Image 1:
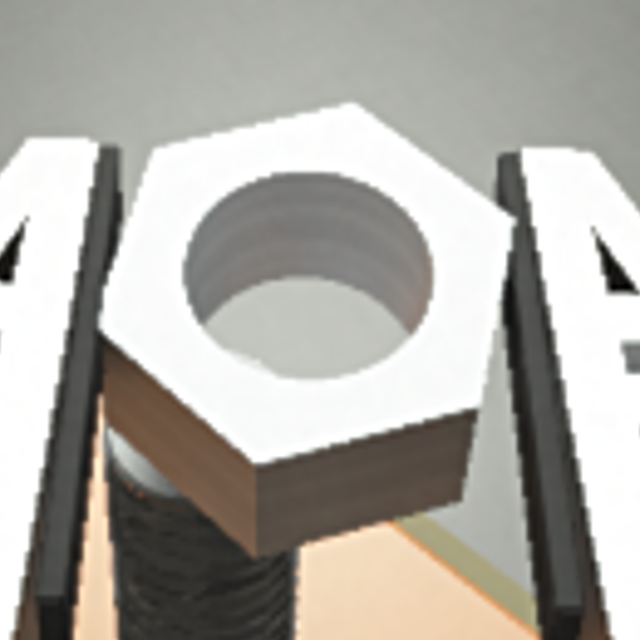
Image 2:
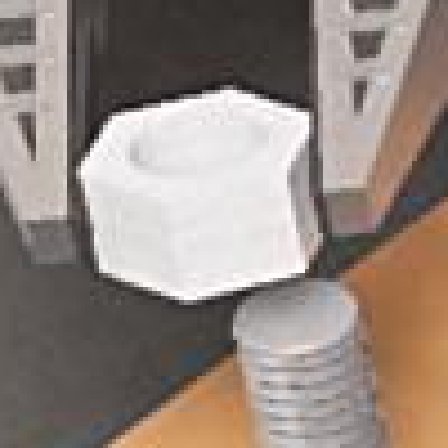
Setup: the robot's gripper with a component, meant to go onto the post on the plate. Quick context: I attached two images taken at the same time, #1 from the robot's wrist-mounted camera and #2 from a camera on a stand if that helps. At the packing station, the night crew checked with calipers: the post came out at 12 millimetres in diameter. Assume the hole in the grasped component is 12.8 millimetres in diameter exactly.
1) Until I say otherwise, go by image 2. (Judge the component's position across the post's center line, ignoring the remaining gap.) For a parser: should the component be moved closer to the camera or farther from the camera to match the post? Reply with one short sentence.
It should be moved closer to the camera.
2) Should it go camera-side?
Yes.
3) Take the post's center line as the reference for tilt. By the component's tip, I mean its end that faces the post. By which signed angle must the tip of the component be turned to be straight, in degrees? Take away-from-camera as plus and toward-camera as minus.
+8°
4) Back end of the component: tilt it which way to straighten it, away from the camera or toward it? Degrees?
Toward the camera, 8°
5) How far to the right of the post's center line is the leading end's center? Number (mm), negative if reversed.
-5.3
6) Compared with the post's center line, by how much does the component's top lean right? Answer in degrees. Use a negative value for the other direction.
+1
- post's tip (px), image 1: (202, 421)
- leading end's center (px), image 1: (304, 375)
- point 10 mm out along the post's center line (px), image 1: (200, 307)
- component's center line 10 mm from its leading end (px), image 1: (308, 272)
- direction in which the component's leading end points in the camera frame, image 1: [-0.01, 0.66, 0.75]
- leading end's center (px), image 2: (219, 244)
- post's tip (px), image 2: (295, 313)
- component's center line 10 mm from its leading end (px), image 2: (198, 147)
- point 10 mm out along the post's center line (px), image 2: (274, 225)
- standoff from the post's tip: 7.0 mm
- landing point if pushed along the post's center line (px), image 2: (234, 306)
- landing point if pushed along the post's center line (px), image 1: (301, 453)
